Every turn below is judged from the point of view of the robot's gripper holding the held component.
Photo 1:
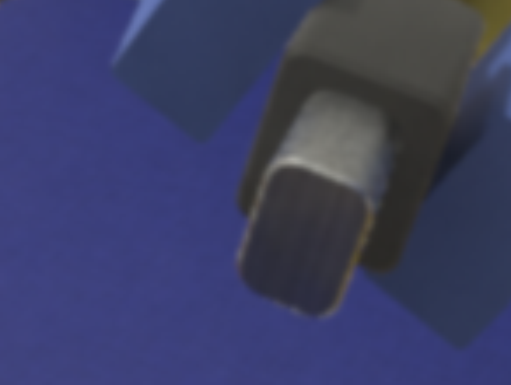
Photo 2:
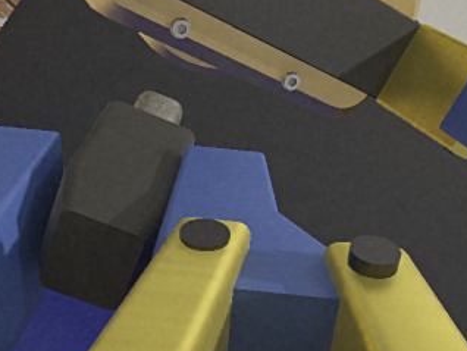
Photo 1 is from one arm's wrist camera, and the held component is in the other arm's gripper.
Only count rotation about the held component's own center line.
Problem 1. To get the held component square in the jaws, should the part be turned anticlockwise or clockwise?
Anticlockwise
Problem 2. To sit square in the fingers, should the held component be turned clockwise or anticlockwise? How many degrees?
18 degrees anticlockwise
